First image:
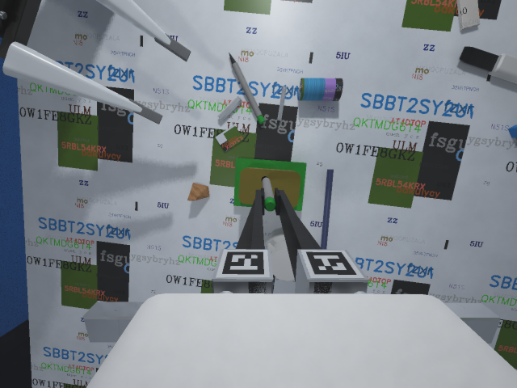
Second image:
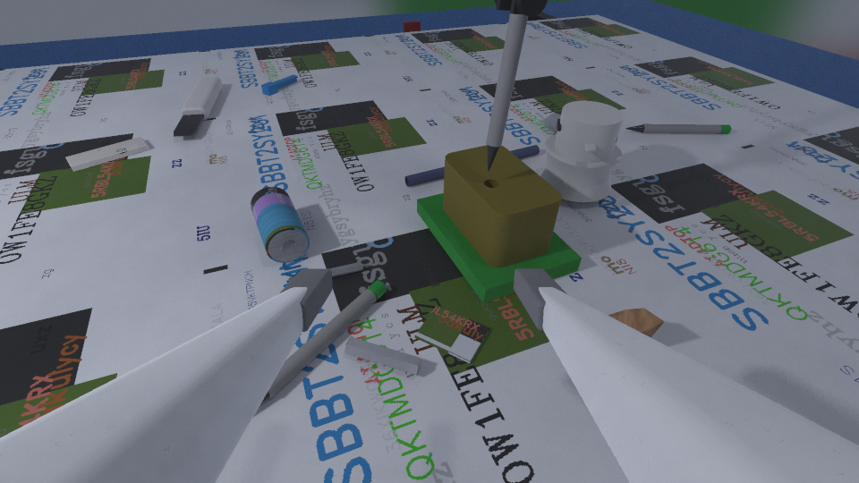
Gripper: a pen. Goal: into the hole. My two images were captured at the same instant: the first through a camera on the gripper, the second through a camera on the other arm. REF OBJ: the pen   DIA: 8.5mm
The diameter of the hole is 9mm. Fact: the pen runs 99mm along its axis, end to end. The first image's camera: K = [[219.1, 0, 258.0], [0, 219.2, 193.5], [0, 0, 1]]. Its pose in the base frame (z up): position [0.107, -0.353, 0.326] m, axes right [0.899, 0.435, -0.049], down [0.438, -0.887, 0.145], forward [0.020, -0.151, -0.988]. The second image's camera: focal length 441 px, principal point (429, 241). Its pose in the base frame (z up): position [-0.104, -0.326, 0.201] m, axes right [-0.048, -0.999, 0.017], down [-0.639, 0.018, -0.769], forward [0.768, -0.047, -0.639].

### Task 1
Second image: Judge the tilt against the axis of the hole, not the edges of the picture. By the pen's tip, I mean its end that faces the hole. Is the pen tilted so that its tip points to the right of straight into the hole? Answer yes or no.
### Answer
no
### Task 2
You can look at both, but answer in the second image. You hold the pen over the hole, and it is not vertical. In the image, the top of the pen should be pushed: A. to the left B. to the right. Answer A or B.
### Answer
A
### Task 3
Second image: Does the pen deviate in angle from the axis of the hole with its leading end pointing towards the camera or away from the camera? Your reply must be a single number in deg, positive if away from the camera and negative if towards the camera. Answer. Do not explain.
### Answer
-7
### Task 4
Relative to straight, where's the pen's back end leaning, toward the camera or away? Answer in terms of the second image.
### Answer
It's leaning away from the camera.
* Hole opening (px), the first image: (264, 180)
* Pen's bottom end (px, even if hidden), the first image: (265, 178)
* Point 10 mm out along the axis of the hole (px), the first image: (264, 180)
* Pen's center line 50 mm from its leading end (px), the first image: (267, 189)
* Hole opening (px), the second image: (491, 183)
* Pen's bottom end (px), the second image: (488, 170)
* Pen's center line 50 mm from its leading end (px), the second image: (506, 79)
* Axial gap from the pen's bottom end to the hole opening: 8.8 mm
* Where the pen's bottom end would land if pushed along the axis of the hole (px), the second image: (486, 183)
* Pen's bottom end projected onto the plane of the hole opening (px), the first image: (265, 177)
